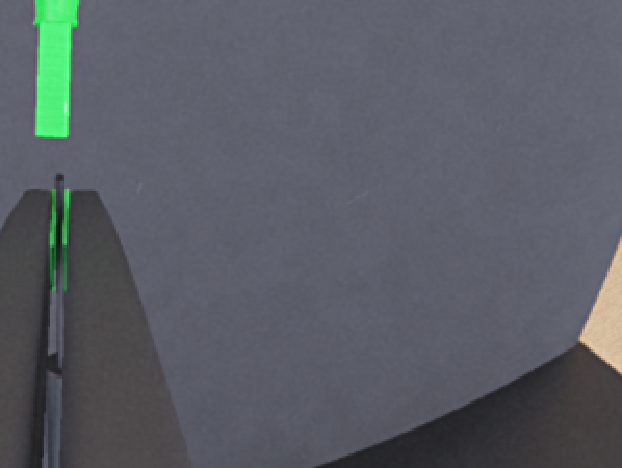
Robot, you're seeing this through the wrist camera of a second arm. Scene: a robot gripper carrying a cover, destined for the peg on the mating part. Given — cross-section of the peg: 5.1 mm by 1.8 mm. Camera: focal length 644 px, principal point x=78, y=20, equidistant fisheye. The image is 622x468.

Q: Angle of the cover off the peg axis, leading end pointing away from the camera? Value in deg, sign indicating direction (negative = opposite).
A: -12

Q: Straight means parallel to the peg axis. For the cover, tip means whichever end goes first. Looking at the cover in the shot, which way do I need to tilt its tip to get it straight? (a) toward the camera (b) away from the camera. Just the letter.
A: b

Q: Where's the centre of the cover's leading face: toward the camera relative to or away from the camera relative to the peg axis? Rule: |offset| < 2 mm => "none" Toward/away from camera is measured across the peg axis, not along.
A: Toward

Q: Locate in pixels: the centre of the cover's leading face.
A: x=52, y=135

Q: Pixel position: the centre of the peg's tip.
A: x=59, y=177

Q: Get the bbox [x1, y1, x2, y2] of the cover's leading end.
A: [35, 133, 67, 137]

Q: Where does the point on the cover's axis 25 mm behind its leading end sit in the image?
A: x=56, y=11

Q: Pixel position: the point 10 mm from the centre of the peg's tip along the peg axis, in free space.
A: x=59, y=132

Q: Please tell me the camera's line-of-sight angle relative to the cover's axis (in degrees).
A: 86°

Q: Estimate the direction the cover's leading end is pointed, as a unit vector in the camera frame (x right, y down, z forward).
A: [-0.03, 0.99, -0.11]

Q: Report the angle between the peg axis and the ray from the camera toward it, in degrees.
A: 71°

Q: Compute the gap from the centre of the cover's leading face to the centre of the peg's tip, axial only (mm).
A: 10 mm

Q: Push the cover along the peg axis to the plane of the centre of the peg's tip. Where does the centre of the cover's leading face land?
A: x=52, y=183

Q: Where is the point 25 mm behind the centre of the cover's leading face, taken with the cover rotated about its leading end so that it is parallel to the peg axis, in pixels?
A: x=51, y=10

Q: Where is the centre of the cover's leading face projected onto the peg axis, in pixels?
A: x=59, y=130
